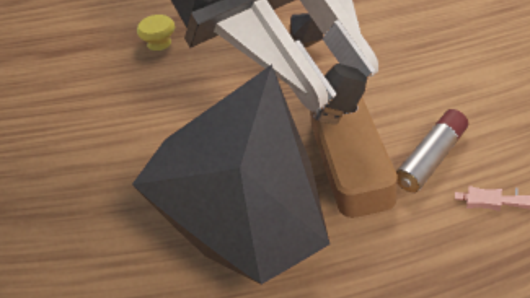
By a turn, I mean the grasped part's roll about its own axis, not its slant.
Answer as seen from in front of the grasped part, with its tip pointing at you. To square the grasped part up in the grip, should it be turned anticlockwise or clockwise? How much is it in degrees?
Clockwise, 33°
